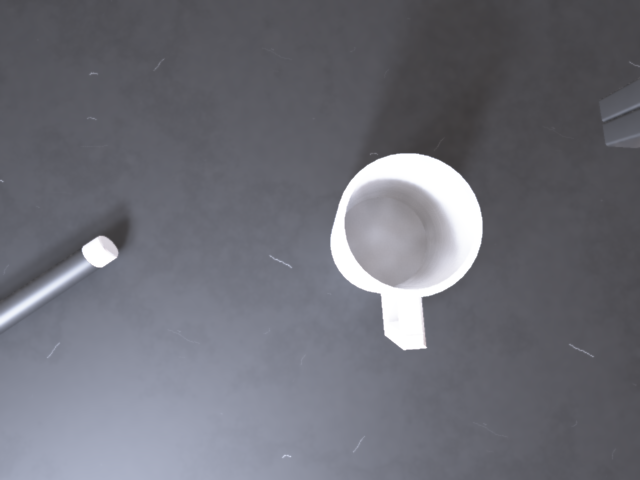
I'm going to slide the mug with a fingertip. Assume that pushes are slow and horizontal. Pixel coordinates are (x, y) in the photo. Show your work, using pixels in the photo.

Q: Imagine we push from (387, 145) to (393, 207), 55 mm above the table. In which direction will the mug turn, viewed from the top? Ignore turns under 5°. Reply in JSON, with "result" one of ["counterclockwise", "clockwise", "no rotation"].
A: Center of mass: (391, 245)
The line of the push goes through the center of mass.
That leaves almost no lever to turn it.
Answer: {"result": "no rotation"}
